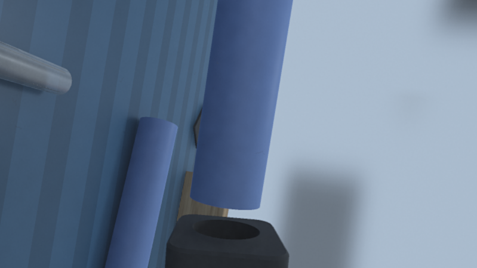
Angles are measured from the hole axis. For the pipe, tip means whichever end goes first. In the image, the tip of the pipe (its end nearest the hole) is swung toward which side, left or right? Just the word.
left
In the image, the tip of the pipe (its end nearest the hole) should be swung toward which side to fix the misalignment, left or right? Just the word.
right
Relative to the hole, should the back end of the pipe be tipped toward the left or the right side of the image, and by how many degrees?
Toward the left side, 4 degrees
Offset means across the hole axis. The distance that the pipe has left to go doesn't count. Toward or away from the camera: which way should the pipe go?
Away from the camera
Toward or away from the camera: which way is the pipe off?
Toward the camera
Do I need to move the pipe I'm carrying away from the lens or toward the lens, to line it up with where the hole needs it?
I need to move it away from the lens.
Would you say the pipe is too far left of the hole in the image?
Yes
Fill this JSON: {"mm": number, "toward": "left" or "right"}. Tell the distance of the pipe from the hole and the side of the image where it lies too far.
{"mm": 1.4, "toward": "left"}
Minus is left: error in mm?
-1.4 mm
